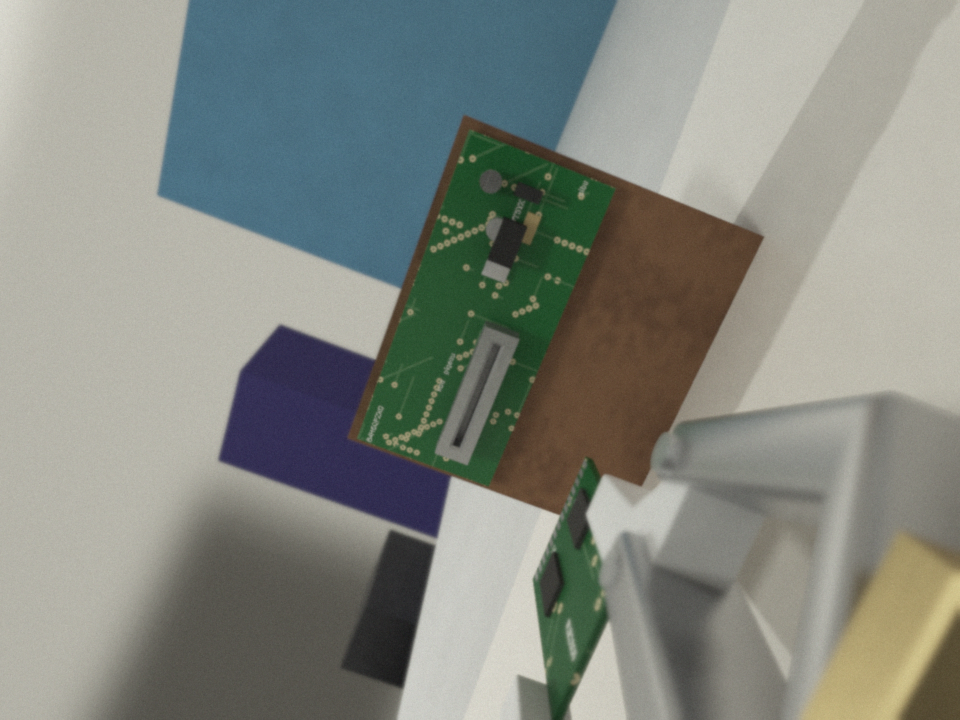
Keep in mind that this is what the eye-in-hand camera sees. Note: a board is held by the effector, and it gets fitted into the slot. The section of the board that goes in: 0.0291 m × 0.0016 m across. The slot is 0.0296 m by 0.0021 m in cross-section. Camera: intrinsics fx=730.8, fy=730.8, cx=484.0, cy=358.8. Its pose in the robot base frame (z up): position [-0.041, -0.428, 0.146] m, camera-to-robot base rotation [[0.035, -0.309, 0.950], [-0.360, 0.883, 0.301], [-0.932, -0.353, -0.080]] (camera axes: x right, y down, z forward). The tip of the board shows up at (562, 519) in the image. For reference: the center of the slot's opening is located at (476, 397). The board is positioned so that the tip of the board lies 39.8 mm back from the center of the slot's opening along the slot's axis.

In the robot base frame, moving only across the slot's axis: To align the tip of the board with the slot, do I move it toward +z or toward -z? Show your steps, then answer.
Move to the right ≈ -18.3 mm, along [0.02, -0.41, -0.91]
Move further from the camera ≈ -14.2 mm, along [-0.04, 0.91, -0.41]
z: -18.3 × -0.91 + -14.2 × -0.41 = 22.5 mm
Answer: +z
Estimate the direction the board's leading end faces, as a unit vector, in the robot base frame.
[0.99, 0.13, -0.01]
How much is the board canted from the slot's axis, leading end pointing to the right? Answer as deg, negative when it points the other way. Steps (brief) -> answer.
Leading end at (562, 519)
30 mm back along its center line: (580, 591)
If it were straight, that would be at (576, 605)
The difference has a component of 4.4 px to the right
At about 5.96 px/mm, that's 4.4 / 5.96 = 0.7 mm
Its back end leans asin(0.7 / 30) = 1° that way, so its leading end points to the left
Answer: -1
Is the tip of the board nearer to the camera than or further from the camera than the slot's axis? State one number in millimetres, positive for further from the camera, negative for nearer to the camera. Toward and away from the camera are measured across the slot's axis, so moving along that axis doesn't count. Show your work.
Leading end at (562, 519), slot at (476, 397)
Gap along the axis ≈ 39.8 mm
Pushed straight in, it lands at (549, 446)
Its miss has a component of 51.7 px further from the camera
Scale that way ≈ 3.63 px/mm
Offset = 51.7 / 3.63 = 14.2 mm
Answer: 14.2
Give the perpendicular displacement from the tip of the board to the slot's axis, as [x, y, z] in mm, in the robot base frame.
[0.2, -5.3, 22.5]
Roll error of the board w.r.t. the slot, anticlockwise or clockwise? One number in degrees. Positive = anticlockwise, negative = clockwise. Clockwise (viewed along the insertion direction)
0
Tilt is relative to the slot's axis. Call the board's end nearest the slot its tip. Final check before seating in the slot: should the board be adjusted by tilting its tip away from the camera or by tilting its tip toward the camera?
It should be adjusted by tilting its tip 5° toward the camera.
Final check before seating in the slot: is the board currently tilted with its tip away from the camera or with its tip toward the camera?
It is tilted with its tip 5° away from the camera.
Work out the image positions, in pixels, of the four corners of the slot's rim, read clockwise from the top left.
(493, 344), (501, 347), (459, 448), (452, 446)
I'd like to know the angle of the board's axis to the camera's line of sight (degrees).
24
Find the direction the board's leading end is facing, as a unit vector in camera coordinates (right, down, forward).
[0.00, -0.19, 0.98]
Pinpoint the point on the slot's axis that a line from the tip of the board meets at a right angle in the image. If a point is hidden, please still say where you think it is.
(470, 460)
